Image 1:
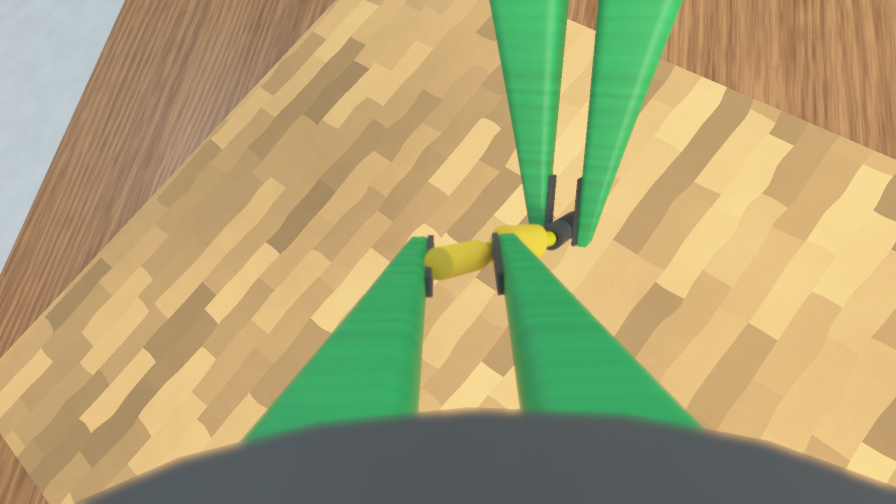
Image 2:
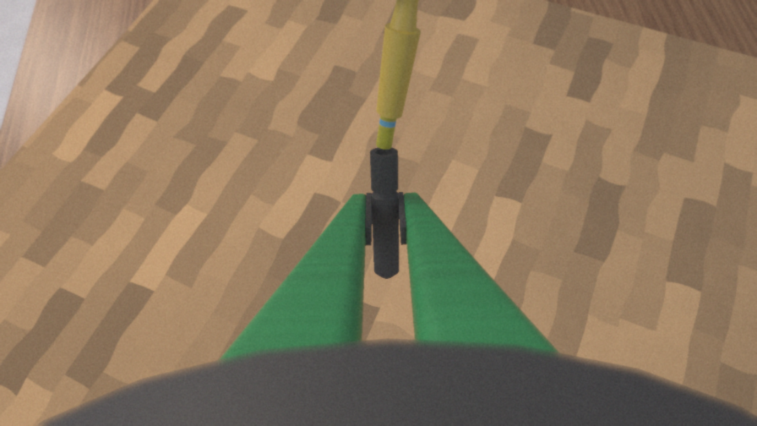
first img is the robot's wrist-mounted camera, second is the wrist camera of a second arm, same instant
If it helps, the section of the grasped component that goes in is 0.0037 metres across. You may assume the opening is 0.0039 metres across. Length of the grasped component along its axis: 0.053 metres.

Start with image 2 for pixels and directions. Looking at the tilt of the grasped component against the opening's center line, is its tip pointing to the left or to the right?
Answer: left

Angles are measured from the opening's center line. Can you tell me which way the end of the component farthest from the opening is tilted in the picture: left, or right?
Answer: Right

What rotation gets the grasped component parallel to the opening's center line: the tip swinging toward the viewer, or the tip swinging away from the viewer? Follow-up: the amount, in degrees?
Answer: 2 deg toward

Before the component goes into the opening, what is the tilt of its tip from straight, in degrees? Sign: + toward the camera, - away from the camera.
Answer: -2°
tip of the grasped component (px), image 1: [549, 238]
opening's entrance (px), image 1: [550, 237]
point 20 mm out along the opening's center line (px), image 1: [530, 251]
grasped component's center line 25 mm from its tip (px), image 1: [505, 248]
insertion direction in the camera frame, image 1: [0.36, -0.17, 0.92]
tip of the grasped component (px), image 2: [383, 146]
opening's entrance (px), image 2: [383, 151]
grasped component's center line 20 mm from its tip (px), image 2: [398, 58]
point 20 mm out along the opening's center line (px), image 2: [381, 63]
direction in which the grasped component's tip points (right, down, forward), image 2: [-0.14, 0.86, 0.49]
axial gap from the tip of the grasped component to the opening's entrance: 1.4 mm
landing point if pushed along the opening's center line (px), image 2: [383, 151]
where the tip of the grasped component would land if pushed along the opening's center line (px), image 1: [550, 237]
